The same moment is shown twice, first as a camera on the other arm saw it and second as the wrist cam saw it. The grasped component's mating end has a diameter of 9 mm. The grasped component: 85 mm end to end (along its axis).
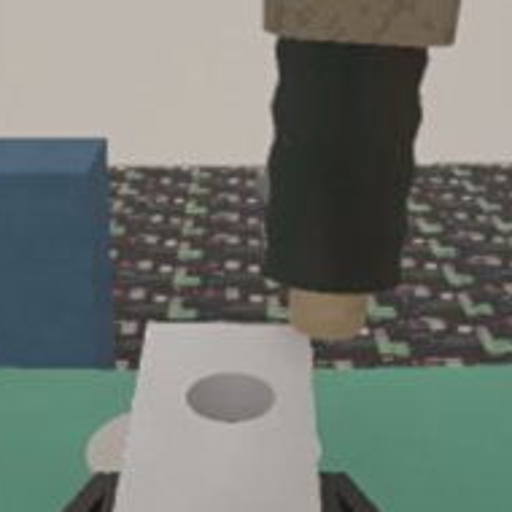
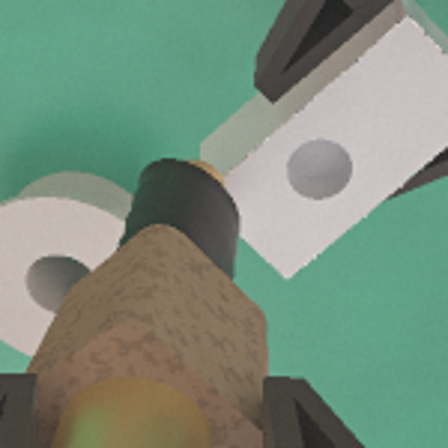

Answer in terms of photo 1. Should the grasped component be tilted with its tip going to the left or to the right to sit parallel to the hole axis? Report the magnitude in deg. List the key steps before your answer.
Tip at [326, 323]
30 mm back along its center line: [350, 71]
If it were straight, that would be at [336, 75]
The difference has a component of 15.1 px to the right
At about 9.38 px/mm, that's 15.1 / 9.38 = 1.6 mm
Its tail end leans asin(1.6 / 30) = 3° that way, so its tip points to the left
Answer: 3 deg right
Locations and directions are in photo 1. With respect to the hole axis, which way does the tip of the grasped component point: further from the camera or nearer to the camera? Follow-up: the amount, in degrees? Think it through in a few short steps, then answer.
If it were straight, the grasped component would be seen about 60° from end-on
It's seen about 63° from end-on
Its tail end leans 63 - 60 = 3° further from the camera, so its tip points nearer to the camera
Answer: 3 deg nearer
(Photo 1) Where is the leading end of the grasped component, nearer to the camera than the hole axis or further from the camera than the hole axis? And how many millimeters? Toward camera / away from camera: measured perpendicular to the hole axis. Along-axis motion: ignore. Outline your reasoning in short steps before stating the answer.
Photo 1: tip at [326, 323], hole at [231, 396]
Photo 2: tip at [194, 186], hole at [319, 169]
Let g be the gap along the axis, d the offset away from photo 1's camera, and s the offset to the right in photo 1
s ≈ 10.3 mm
In photo 1 it looks 8.5 mm out along the axis: 0.83 g + 0.56 d - 0.03 s = 8.5
In photo 2 it looks -17.9 mm across the axis (right is positive): -0.85 d - 0.52 s = -17.9
Solving: g = 0.7 mm, d = 14.8 mm
Answer: 14.8 mm further
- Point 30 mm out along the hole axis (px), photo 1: [231, 129]
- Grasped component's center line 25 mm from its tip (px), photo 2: [174, 272]
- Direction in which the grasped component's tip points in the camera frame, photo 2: [0.15, -0.29, 0.95]
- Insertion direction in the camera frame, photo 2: [0.07, -0.29, 0.95]
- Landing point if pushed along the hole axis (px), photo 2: [194, 184]
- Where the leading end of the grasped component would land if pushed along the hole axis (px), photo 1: [326, 328]
